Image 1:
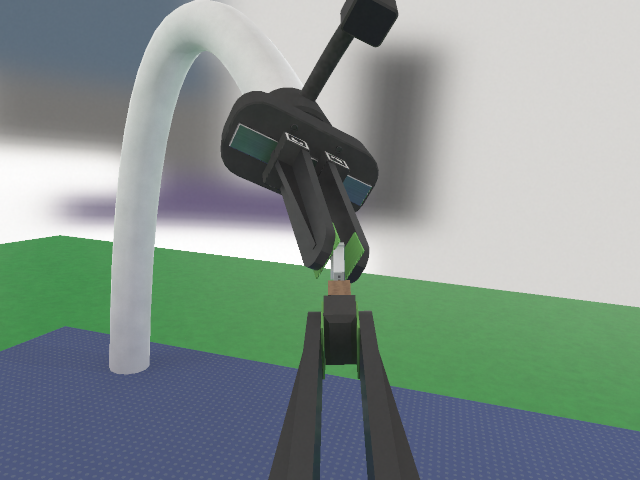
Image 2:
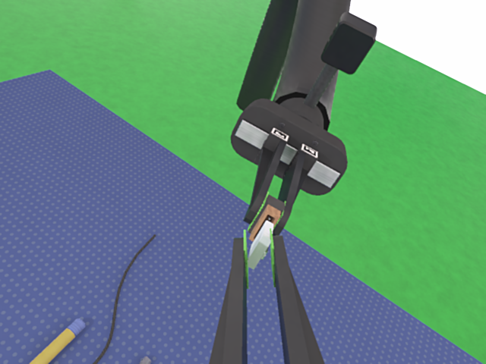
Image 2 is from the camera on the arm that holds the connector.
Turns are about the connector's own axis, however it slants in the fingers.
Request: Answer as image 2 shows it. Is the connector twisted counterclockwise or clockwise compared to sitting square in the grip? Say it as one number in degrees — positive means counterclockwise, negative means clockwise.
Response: -32
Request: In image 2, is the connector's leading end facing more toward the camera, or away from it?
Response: away
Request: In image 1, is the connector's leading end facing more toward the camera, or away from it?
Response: toward
